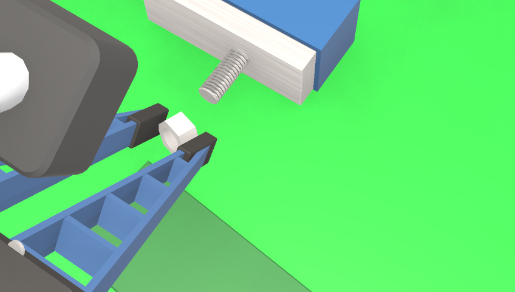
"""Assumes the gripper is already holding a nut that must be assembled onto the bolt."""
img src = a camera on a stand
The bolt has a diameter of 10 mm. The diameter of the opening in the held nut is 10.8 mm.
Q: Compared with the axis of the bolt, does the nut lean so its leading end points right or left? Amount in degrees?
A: right, 20°

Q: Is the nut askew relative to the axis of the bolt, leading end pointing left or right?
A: right

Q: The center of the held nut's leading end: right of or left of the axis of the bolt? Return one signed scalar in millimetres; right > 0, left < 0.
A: +2.3

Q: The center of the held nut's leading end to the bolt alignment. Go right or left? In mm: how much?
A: left, 2.3 mm

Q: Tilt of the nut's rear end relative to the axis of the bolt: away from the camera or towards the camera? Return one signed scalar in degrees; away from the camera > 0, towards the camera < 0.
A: -6

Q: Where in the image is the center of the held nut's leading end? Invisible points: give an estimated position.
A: [187, 130]

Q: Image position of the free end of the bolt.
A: [207, 96]

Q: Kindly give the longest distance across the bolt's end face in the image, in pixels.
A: 23 px

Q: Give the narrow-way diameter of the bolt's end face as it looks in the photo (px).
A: 8 px

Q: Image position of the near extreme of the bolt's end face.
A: [210, 93]

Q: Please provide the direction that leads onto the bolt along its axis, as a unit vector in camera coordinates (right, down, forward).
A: [0.56, -0.75, 0.35]

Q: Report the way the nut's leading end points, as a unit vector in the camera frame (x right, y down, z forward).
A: [0.76, -0.47, 0.46]

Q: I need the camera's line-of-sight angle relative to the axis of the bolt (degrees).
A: 68°

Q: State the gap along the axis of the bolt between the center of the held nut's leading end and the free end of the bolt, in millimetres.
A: 17.3 mm

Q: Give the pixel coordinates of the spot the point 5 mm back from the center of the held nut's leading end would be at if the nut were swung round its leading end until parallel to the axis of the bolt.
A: [180, 139]

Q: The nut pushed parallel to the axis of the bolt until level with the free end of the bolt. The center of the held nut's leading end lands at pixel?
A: [212, 99]
